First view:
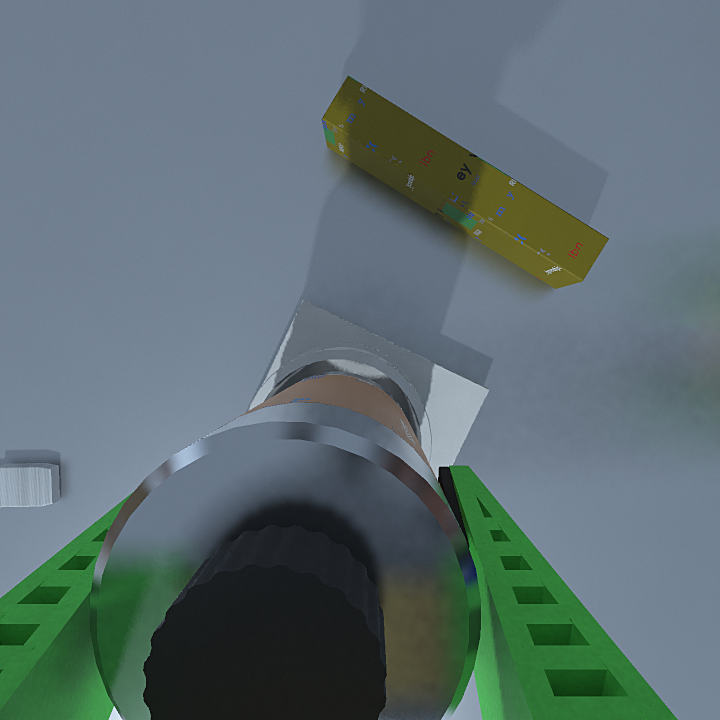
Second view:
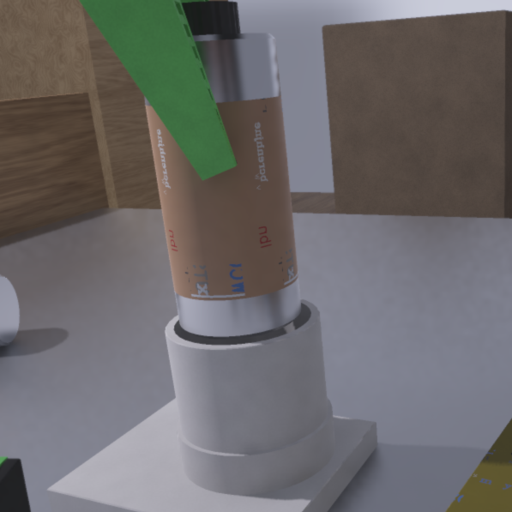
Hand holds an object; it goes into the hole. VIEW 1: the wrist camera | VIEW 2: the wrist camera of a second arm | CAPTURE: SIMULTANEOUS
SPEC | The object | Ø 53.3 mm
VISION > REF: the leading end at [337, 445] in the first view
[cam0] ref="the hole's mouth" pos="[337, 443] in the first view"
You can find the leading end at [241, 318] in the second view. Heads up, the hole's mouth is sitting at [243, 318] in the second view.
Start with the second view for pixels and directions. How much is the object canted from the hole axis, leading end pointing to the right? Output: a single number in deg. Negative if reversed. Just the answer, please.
0

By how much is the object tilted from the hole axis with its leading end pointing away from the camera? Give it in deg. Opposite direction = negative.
0

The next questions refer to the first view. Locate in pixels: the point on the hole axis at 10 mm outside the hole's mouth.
[335, 449]

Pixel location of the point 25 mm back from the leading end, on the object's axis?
[332, 462]

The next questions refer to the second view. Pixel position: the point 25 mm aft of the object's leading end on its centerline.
[234, 264]

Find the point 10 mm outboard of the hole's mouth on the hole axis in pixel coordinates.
[240, 297]

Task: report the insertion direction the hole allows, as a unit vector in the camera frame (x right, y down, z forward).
[0.06, 0.94, 0.33]

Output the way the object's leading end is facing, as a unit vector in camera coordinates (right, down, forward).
[0.06, 0.94, 0.33]

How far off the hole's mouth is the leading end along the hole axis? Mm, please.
0.3 mm

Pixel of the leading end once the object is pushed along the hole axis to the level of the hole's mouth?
[241, 319]

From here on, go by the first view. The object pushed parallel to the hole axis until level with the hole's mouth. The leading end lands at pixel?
[337, 445]
